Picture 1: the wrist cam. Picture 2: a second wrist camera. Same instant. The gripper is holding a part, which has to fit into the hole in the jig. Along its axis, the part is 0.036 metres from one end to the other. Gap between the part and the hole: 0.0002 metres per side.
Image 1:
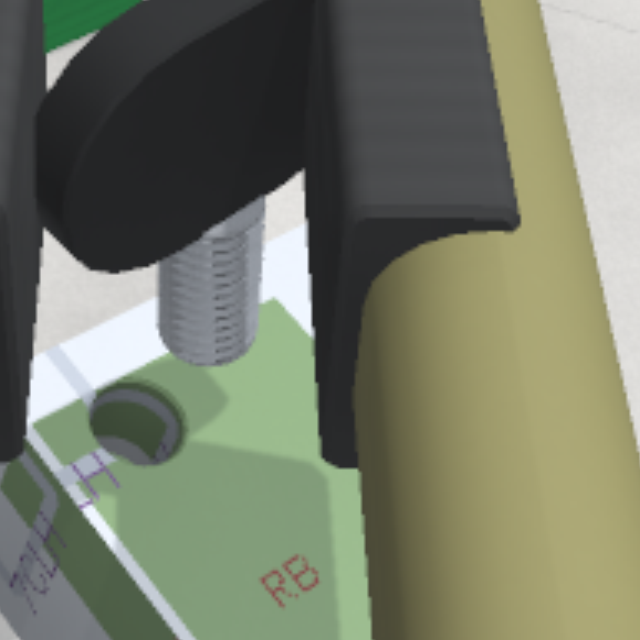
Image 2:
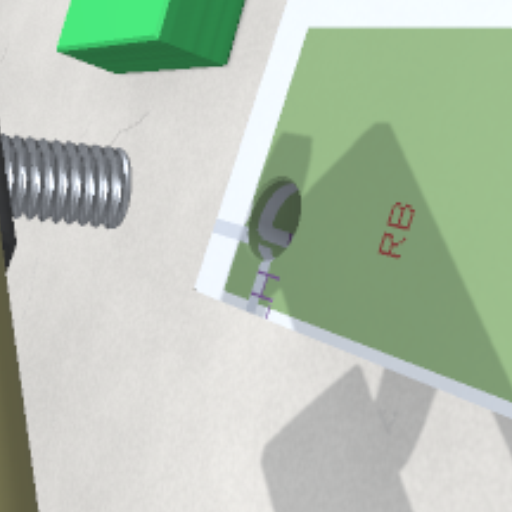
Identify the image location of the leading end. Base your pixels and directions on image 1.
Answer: x=207, y=327
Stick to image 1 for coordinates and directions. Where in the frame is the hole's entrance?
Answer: x=137, y=420
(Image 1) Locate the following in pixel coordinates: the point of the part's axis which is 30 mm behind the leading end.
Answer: x=216, y=51
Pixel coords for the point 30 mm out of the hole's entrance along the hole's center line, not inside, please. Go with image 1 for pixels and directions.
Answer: x=236, y=188
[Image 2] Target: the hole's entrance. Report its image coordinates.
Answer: x=271, y=219
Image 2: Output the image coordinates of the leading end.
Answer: x=118, y=188
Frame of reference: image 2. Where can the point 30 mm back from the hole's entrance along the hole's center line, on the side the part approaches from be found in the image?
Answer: x=10, y=124
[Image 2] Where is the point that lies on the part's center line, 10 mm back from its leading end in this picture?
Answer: x=16, y=176
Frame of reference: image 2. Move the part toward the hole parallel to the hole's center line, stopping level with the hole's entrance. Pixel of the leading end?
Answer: x=287, y=249
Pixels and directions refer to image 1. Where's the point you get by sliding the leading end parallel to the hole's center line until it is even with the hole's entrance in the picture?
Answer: x=145, y=469
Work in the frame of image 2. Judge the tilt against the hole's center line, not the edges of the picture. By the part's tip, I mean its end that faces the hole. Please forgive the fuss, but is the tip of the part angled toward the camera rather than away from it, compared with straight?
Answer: Yes
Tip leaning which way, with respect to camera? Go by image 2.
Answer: Toward the camera.
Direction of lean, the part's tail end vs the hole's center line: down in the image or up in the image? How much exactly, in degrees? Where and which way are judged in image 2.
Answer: Down, 13°
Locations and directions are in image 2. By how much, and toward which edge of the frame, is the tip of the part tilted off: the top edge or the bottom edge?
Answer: 13° toward the top edge
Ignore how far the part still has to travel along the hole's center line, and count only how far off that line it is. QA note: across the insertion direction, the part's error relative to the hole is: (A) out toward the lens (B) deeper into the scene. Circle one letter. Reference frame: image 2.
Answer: A
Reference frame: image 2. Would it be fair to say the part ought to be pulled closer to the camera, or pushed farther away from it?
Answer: pushed
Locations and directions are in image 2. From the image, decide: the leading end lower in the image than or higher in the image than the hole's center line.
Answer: Lower
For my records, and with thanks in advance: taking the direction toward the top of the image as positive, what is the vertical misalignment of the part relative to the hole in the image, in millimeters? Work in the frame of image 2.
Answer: -2.3 mm
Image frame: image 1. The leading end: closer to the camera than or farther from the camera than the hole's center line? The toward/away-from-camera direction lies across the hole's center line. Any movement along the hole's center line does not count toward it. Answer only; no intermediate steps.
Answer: Closer
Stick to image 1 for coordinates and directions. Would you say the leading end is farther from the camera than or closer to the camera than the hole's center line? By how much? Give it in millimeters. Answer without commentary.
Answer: Closer, 4.2 mm
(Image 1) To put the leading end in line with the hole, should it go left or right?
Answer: Left
